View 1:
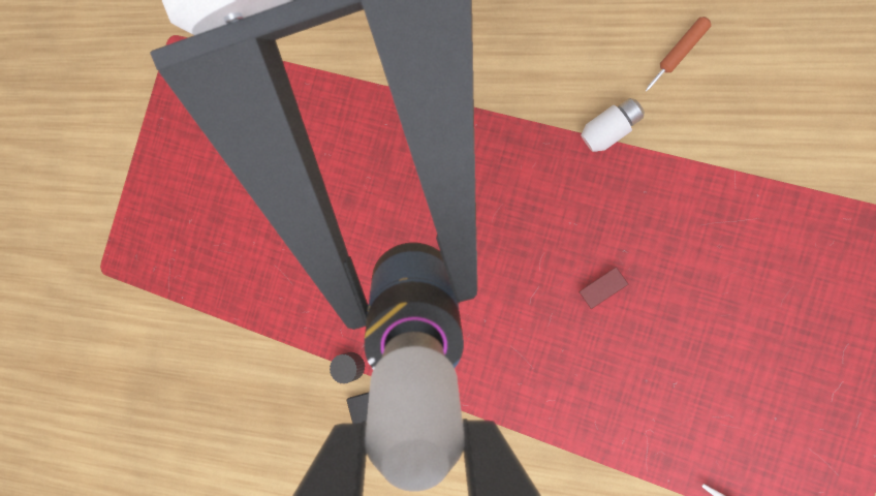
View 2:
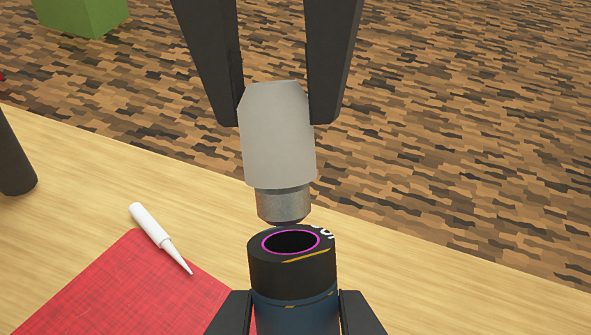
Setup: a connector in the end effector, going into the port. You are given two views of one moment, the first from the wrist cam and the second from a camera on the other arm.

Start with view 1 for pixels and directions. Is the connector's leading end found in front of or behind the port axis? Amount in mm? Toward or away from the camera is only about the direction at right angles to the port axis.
in front, 3.8 mm
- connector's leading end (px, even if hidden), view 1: x=413, y=353
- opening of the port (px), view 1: x=414, y=345
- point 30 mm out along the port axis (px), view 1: x=414, y=410
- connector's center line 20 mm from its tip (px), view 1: x=414, y=397
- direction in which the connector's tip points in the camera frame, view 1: [-0.04, -0.41, 0.91]
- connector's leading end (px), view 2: x=285, y=219
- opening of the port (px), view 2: x=290, y=241
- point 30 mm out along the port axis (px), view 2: x=283, y=155
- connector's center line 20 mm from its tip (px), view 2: x=279, y=159
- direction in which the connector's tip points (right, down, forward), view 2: [0.08, 0.96, 0.26]
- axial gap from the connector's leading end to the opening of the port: 9.7 mm
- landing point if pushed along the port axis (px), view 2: x=287, y=246
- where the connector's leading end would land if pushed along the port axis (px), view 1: x=413, y=335

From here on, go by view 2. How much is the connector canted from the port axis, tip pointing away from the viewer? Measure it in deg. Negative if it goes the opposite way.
0

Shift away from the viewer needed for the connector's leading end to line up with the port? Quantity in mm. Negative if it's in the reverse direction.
3.6

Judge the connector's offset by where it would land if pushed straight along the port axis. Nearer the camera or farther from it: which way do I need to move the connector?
Farther from it.
